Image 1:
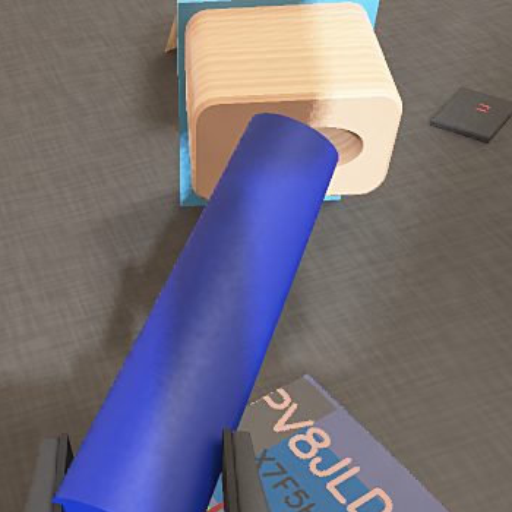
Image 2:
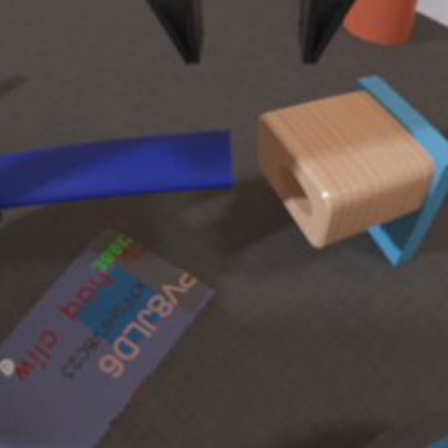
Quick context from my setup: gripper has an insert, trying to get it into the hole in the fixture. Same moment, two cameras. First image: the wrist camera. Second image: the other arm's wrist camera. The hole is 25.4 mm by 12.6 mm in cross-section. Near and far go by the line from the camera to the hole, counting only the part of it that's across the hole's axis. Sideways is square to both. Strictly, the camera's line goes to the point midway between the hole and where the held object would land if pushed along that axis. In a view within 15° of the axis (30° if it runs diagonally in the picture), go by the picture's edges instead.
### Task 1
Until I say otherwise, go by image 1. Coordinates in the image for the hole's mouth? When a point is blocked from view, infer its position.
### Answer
(315, 149)
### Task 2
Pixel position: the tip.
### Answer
(294, 140)
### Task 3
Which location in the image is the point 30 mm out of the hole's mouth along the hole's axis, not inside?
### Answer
(332, 221)
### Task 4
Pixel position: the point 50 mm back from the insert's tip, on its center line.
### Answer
(230, 283)
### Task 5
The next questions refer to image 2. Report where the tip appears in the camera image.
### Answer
(231, 157)
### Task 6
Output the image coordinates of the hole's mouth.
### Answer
(294, 189)
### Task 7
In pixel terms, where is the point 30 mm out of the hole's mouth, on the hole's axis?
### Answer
(219, 215)
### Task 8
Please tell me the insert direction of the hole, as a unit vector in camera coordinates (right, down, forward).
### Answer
[0.90, -0.36, 0.23]
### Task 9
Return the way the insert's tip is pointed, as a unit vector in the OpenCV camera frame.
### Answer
[1.00, -0.06, 0.05]
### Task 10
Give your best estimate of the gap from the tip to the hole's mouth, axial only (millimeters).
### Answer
20.9 mm
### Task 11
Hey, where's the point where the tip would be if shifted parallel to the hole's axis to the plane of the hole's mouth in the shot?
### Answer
(285, 141)
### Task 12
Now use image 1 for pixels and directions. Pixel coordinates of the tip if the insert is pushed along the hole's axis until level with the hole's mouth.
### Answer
(283, 92)
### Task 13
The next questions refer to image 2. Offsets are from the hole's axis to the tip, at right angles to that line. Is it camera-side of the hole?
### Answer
Yes.
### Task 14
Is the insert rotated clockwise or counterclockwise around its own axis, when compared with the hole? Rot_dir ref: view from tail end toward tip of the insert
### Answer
Clockwise
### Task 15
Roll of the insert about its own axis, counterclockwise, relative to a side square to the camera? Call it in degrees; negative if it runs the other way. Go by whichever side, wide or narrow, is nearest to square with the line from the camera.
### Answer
29
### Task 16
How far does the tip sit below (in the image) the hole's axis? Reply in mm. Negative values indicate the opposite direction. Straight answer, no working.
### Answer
-17.7
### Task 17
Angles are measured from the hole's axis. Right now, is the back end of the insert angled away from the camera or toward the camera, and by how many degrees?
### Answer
Away from the camera, 14 degrees
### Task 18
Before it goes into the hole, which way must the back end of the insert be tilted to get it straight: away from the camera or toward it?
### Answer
The back end must be tilted 14° toward the camera.
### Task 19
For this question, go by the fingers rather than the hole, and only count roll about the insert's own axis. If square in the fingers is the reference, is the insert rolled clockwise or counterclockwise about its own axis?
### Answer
Clockwise
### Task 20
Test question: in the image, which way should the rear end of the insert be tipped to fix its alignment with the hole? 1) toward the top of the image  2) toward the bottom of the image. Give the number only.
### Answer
2
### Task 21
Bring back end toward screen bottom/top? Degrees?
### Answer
Toward screen bottom, 15°
